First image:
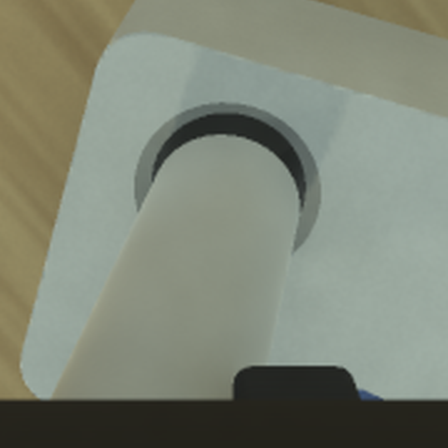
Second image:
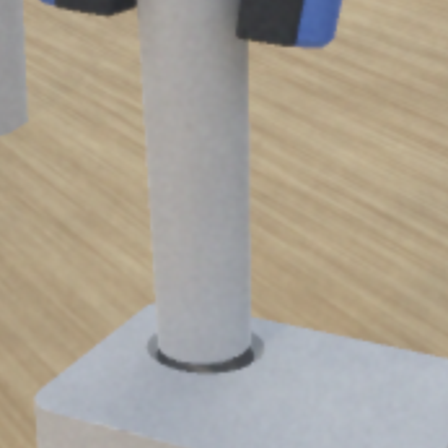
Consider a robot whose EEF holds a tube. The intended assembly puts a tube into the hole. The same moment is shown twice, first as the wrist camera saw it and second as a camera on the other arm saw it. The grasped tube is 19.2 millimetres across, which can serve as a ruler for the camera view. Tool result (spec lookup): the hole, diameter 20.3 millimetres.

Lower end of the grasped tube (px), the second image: x=204, y=345
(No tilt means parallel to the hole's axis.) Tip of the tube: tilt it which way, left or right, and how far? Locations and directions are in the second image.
4° to the left
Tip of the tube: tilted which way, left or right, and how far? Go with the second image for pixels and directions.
4° to the right
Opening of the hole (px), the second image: x=205, y=346
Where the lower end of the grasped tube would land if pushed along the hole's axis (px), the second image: x=204, y=348
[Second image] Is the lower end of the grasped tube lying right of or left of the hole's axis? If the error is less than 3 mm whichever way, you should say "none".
none
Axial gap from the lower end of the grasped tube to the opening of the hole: 0.8 mm
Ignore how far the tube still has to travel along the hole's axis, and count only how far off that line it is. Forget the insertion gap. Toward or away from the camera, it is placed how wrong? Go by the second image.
Too much toward the camera
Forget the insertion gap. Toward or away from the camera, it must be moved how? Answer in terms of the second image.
Away from the camera
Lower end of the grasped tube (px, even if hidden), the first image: x=226, y=201
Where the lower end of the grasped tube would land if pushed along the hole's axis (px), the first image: x=226, y=198
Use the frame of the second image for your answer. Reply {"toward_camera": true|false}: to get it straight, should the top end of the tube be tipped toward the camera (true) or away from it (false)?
{"toward_camera": false}
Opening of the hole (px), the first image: x=226, y=191
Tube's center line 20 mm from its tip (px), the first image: x=202, y=270
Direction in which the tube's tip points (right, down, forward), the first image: [0.17, -0.35, 0.92]
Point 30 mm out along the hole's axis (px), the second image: x=210, y=202
